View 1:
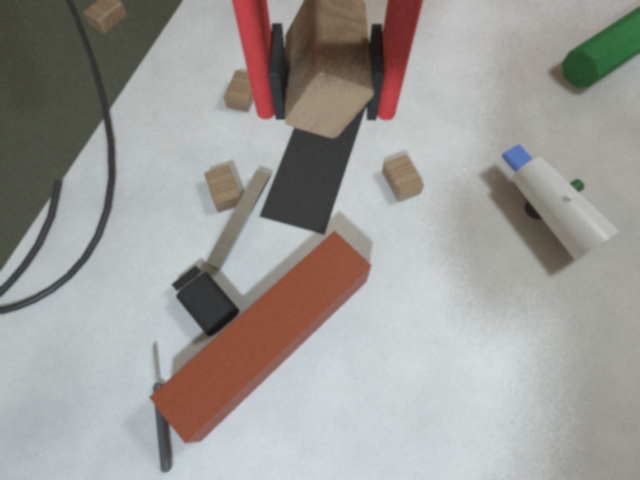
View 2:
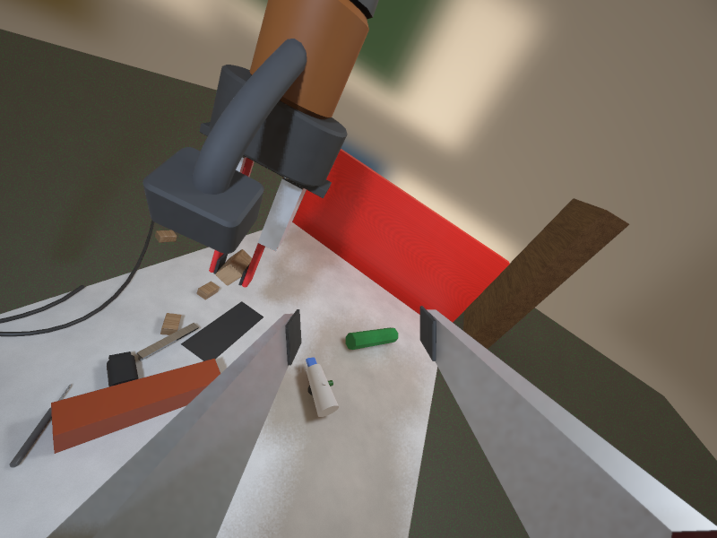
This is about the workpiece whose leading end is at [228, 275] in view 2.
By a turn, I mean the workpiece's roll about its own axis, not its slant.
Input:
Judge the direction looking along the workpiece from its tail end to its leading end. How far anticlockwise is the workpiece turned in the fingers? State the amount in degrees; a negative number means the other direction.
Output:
+28
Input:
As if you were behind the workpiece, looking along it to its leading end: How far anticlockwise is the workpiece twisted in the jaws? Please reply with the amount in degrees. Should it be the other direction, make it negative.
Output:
+28
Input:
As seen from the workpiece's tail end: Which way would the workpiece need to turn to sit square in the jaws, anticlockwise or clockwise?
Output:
Clockwise
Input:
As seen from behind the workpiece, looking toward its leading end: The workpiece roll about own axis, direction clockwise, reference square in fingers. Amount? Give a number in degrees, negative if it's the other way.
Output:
-28
